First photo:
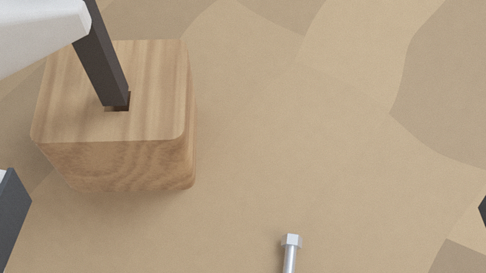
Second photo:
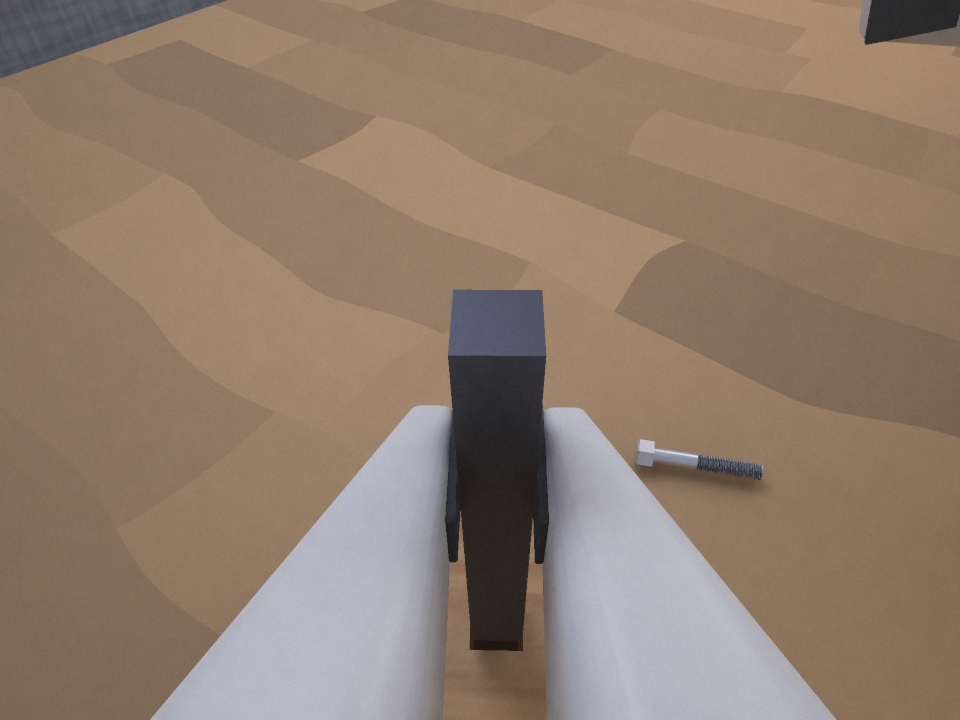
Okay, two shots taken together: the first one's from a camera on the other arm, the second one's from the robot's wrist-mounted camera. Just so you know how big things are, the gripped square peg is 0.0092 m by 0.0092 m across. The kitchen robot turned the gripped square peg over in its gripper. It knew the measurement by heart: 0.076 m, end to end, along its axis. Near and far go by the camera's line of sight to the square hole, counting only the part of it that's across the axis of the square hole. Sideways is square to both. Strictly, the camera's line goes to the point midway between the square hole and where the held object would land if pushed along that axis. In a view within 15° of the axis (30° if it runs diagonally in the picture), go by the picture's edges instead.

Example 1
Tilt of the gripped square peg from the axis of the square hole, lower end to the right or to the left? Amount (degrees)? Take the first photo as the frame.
0.6° right
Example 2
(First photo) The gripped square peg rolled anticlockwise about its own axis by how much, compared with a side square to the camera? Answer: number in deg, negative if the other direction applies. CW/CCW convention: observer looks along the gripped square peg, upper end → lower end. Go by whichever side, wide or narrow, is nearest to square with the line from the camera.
-25.0
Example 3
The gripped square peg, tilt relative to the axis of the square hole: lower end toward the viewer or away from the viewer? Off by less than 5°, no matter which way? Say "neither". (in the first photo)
neither
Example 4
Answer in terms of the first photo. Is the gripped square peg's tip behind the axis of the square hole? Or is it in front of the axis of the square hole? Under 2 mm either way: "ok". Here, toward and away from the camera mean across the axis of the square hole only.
ok
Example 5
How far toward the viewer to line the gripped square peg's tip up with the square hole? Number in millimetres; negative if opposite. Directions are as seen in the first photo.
-0.1
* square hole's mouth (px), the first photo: (117, 101)
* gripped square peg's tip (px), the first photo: (115, 96)
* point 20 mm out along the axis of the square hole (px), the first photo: (104, 70)
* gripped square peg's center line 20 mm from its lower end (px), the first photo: (101, 63)
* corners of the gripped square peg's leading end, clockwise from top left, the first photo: (105, 87), (128, 86), (126, 105), (102, 106)
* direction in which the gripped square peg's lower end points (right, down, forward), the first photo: [0.02, 0.51, 0.86]
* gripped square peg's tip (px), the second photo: (497, 614)
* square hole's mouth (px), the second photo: (496, 623)
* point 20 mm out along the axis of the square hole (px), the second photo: (497, 576)
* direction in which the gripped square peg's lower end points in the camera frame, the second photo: [0.02, 0.67, 0.74]
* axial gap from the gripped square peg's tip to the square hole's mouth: 3.5 mm
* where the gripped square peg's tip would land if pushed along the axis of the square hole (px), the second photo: (496, 622)
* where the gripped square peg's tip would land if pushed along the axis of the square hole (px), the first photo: (118, 101)
